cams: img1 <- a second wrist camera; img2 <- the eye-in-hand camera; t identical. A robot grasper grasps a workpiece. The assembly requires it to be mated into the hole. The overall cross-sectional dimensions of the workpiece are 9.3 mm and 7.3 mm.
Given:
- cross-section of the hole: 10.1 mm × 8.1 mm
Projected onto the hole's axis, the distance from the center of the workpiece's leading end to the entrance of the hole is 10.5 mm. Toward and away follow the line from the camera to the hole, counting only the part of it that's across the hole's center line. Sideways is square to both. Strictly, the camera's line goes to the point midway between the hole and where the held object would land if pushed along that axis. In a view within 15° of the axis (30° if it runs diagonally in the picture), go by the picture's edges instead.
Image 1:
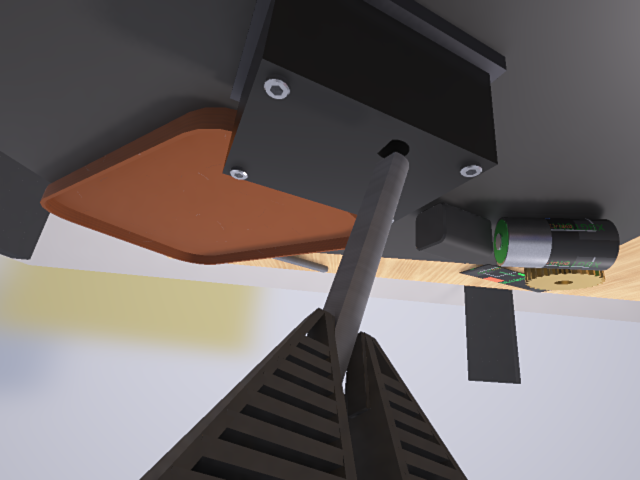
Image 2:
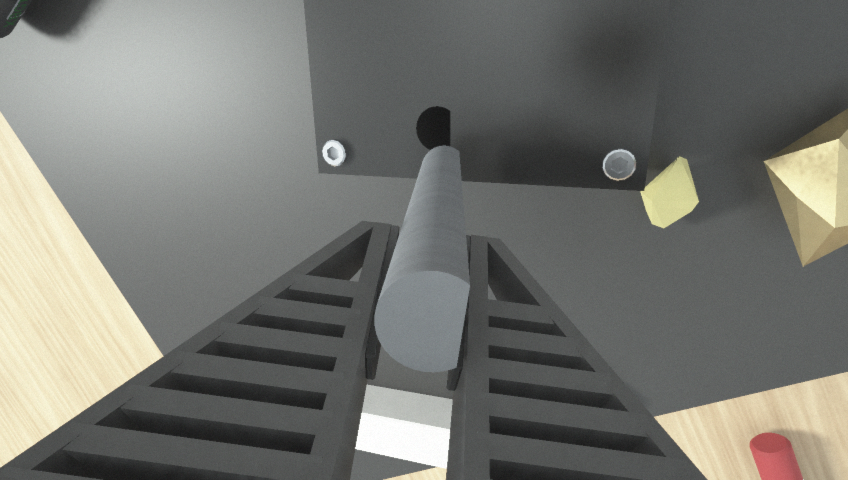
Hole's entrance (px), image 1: (392, 149)
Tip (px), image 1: (392, 163)
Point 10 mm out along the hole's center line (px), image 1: (391, 177)
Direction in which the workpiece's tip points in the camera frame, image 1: [0.33, -0.84, 0.43]
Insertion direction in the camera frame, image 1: [0.10, -0.93, 0.35]
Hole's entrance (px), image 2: (437, 129)
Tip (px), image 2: (444, 168)
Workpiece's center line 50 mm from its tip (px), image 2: (437, 250)
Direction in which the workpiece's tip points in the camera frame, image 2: [0.05, -0.33, 0.94]
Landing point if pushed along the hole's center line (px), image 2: (456, 159)
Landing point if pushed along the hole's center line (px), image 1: (393, 132)
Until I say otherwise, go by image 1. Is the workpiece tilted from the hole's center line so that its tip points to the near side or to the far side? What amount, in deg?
Far side, 8.3°
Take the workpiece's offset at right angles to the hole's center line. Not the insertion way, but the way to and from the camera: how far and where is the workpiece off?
8.0 mm too close to the camera
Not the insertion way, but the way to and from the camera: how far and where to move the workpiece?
8.0 mm farther from the camera
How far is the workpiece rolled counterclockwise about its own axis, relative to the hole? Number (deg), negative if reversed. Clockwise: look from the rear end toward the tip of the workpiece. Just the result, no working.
-7.8
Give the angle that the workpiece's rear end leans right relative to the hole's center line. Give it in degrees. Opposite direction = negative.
-12.7
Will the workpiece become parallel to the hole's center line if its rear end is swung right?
Yes
